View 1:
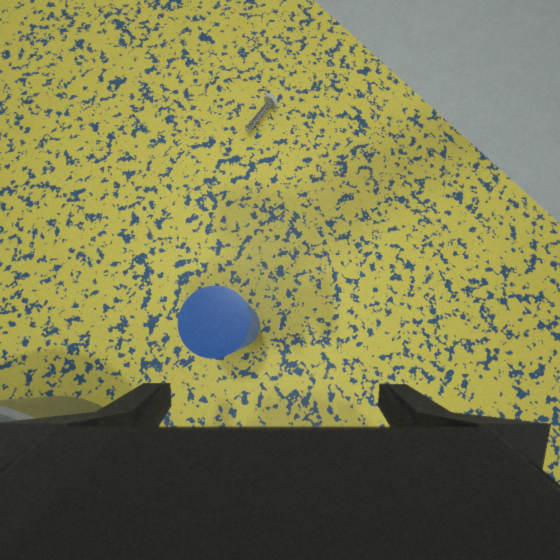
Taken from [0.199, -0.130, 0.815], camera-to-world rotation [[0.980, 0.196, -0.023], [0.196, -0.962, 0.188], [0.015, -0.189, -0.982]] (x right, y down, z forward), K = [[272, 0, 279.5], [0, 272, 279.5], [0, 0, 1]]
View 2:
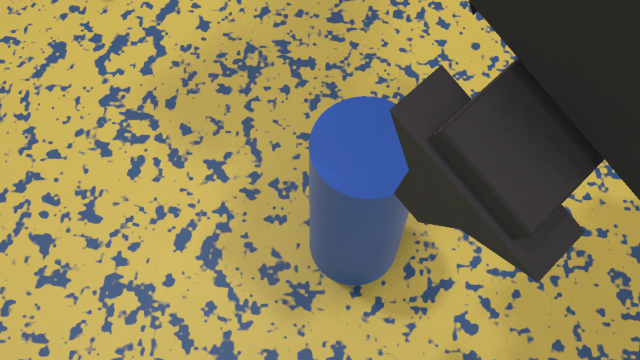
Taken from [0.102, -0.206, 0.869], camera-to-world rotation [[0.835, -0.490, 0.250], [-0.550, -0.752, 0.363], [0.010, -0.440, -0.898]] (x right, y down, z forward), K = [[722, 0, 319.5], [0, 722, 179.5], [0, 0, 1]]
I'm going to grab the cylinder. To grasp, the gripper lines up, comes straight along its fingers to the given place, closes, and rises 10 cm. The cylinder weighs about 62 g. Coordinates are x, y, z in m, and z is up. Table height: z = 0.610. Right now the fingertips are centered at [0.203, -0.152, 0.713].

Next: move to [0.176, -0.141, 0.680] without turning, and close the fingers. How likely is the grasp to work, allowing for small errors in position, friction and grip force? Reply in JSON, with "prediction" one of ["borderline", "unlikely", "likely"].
{"prediction": "borderline"}
